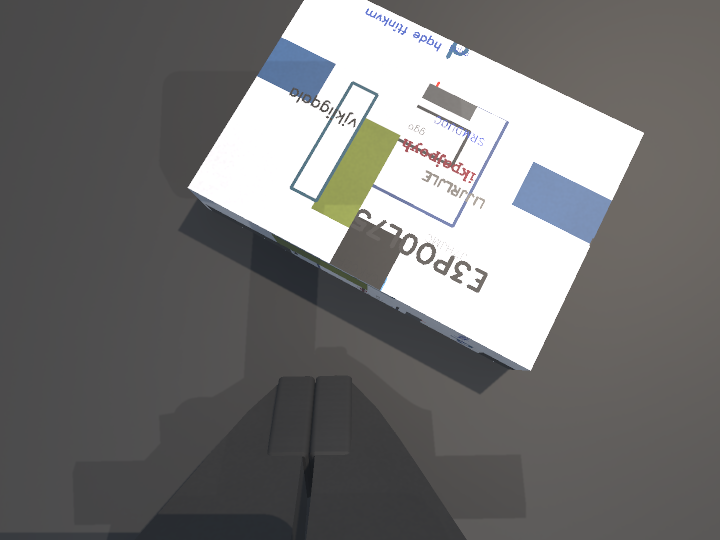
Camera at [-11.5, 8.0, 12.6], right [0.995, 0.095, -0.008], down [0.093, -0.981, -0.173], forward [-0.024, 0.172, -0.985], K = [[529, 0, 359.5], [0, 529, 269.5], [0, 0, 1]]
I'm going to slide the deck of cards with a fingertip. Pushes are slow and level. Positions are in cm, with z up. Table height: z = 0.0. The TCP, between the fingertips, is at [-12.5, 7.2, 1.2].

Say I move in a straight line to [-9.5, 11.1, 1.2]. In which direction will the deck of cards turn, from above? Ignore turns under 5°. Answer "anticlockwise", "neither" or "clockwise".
anticlockwise
